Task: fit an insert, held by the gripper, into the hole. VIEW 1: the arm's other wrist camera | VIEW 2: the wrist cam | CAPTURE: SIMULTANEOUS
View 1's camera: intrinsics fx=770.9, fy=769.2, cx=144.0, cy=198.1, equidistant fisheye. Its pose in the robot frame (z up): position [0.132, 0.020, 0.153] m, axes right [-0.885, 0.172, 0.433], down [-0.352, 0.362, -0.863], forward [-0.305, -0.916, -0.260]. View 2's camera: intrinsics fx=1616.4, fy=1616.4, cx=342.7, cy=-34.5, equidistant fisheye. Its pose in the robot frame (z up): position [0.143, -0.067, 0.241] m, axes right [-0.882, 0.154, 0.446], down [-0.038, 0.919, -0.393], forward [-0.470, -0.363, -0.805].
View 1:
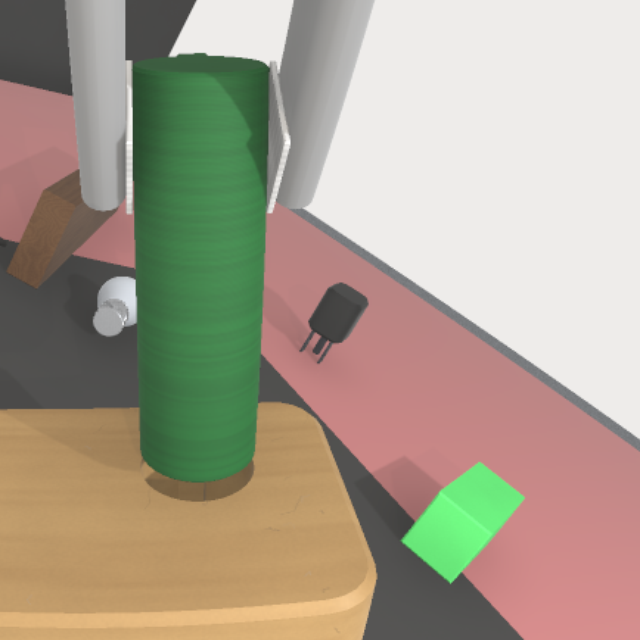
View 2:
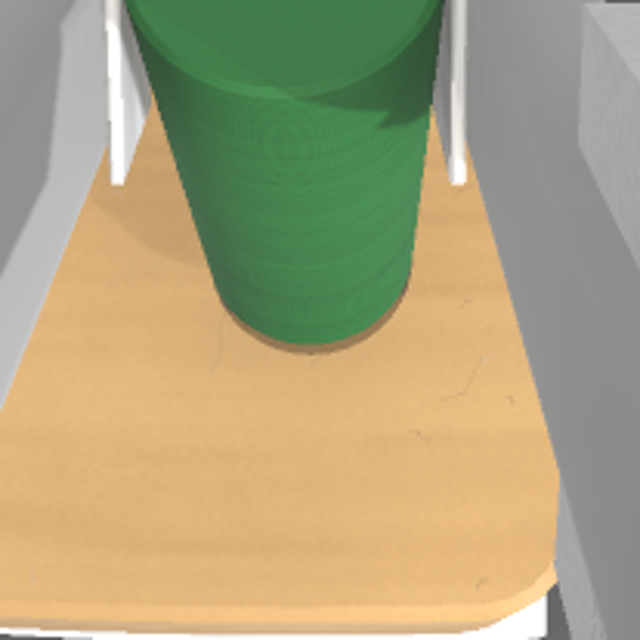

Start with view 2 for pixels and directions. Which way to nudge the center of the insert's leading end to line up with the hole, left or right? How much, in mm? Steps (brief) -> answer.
Tip at (310, 245), hole at (311, 256)
Gap along the axis ≈ 4.7 mm
Pushed straight in, it lands at (311, 256)
Its miss has a component of 0.1 px left
Scale that way ≈ 8.0 px/mm
Offset = 0.1 / 8.0 = 0.0 mm
So: 0.0 mm
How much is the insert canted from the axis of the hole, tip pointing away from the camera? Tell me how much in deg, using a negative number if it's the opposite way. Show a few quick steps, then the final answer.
Tip at (310, 245)
50 mm back along its center line: (296, 99)
If it were straight, that would be at (297, 99)
The difference has a component of 0.4 px closer to the camera
At about 9.97 px/mm, that's 0.4 / 9.97 = 0.0 mm
Its back end leans asin(0.0 / 50) = 0° that way
So: 0
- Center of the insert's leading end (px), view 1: (197, 449)
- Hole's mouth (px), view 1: (197, 465)
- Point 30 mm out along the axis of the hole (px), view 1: (199, 349)
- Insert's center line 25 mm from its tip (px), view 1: (199, 351)
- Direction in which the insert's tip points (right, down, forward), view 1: [0.02, 0.95, 0.30]
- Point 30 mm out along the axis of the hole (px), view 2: (304, 181)
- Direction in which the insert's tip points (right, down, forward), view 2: [0.01, 0.43, 0.90]
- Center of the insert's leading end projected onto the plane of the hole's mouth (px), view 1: (197, 465)
